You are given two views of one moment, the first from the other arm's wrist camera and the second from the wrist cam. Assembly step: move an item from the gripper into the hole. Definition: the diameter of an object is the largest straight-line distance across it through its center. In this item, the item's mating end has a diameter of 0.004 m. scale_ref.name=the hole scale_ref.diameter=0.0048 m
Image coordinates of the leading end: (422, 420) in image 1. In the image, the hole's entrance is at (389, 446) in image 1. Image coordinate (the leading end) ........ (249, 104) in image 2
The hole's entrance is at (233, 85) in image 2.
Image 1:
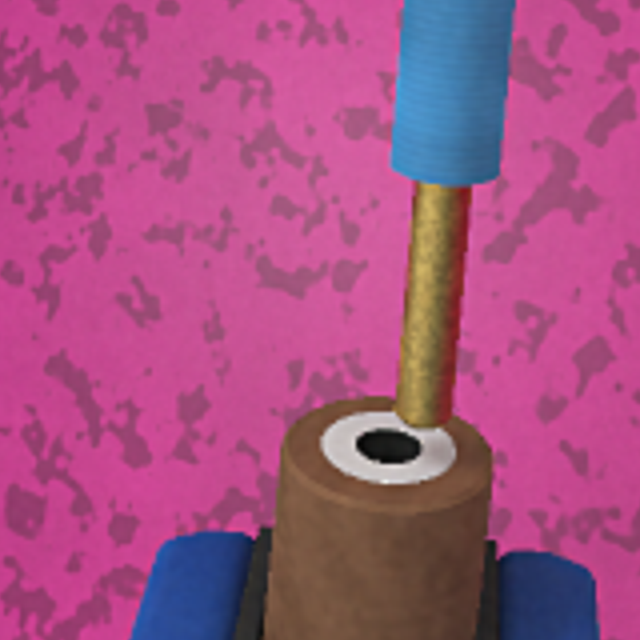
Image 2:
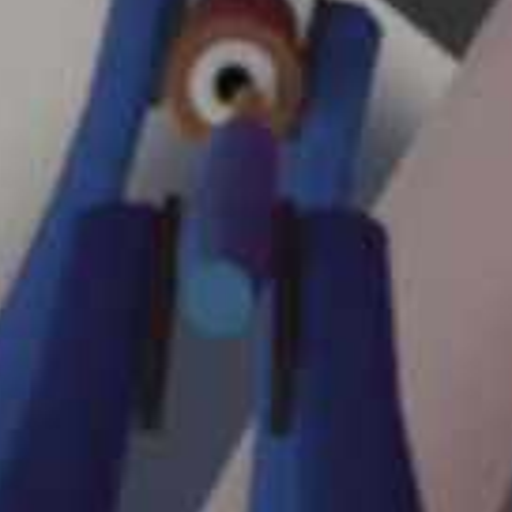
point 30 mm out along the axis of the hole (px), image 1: (432, 27)
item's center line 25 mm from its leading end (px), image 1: (453, 66)
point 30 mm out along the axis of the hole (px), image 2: (218, 179)
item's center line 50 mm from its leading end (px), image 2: (218, 297)
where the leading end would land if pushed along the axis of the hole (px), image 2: (250, 97)
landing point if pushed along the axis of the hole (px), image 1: (419, 456)
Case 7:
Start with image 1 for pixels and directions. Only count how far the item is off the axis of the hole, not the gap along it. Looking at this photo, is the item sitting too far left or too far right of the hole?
It's sitting too far right.
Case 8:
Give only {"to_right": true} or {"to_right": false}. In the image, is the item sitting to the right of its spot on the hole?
{"to_right": true}
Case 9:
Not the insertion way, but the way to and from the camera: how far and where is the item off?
0.8 mm too close to the camera
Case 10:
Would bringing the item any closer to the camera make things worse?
Yes
